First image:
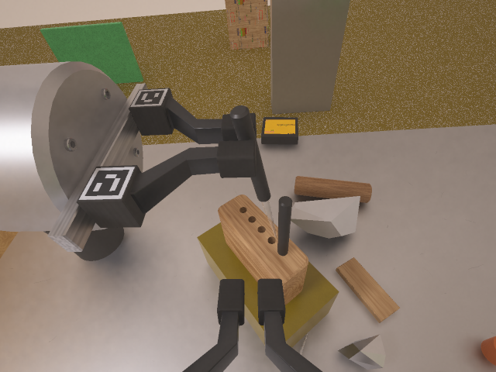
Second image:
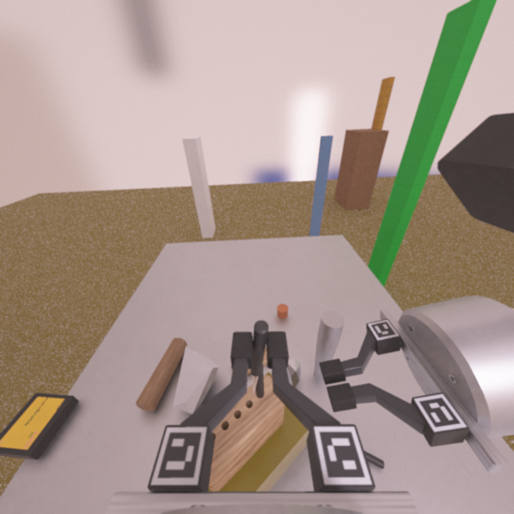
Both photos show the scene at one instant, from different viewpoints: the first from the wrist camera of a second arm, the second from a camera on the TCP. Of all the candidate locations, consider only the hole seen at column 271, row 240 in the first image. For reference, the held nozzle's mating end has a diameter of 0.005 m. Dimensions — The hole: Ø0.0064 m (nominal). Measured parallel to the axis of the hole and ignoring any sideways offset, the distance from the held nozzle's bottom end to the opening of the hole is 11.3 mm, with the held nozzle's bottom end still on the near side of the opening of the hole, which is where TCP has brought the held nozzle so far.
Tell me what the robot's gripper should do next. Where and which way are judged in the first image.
Swing the held nozzle's top 8 degrees to the right and 5 degrees further from the camera, pivoting on its lower end. Move the held nozzle 3 mm to the left and 4 mm further from the camera. Then slide it straight in.
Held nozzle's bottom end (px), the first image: [275, 236]
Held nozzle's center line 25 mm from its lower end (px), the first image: [271, 219]
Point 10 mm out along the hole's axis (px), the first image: [271, 233]
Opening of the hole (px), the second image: [249, 404]
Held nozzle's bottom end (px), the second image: [253, 394]
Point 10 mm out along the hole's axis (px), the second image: [248, 398]
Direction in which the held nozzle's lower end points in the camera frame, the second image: [-0.05, 0.75, 0.66]
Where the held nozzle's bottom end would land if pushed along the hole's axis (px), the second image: [253, 400]
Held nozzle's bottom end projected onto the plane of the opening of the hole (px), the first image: [275, 244]
